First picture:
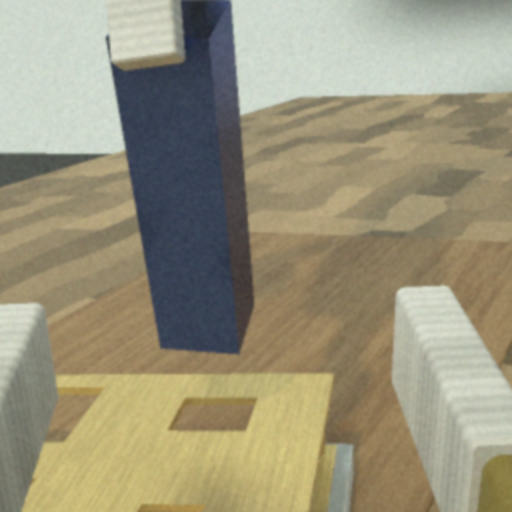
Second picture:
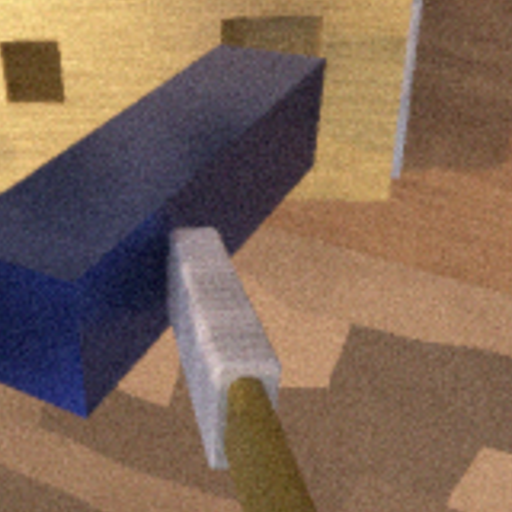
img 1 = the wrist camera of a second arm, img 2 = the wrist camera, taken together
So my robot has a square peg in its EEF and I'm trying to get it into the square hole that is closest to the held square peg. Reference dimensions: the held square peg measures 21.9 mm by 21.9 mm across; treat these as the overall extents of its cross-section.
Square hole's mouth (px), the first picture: [214, 413]
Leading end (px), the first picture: [208, 326]
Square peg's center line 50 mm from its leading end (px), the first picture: [188, 162]
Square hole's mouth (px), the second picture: [269, 68]
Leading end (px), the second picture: [267, 105]
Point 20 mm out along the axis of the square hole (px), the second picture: [262, 94]
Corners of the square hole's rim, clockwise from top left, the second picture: [220, 18], [323, 15], [316, 115], [220, 116]
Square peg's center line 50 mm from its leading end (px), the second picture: [141, 215]
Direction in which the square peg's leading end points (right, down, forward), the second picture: [0.54, -0.53, 0.65]
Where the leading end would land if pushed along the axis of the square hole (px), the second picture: [275, 70]
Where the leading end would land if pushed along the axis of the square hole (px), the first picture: [216, 411]
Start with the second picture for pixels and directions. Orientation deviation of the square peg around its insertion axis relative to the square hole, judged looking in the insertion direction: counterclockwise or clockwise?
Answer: clockwise
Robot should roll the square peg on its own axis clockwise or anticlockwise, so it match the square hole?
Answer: anticlockwise
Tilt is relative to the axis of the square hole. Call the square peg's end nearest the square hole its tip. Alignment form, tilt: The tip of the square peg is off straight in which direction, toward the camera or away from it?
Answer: The tip is off straight by 7° toward the camera.
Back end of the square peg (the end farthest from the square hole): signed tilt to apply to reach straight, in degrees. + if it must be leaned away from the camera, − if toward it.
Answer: -7°
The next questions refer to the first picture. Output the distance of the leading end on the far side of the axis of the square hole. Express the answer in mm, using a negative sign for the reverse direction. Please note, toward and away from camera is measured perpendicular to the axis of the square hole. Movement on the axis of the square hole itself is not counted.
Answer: 1.2
